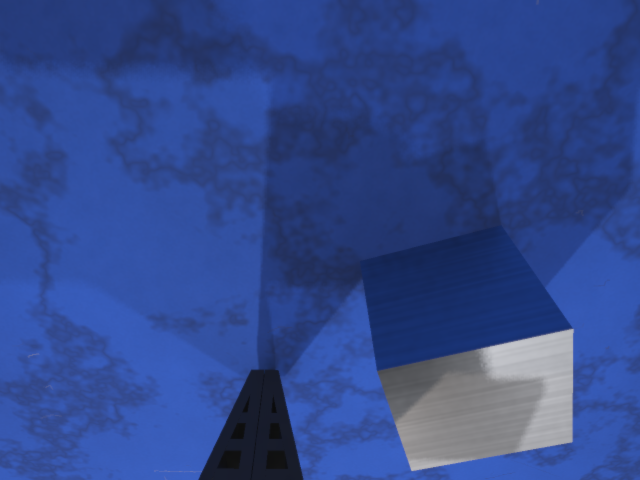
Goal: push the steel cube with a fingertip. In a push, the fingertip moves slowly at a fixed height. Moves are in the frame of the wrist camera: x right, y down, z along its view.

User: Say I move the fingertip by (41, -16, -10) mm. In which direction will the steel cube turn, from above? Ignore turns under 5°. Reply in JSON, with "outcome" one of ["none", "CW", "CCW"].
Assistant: {"outcome": "CCW"}

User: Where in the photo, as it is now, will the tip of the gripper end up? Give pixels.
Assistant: (423, 333)
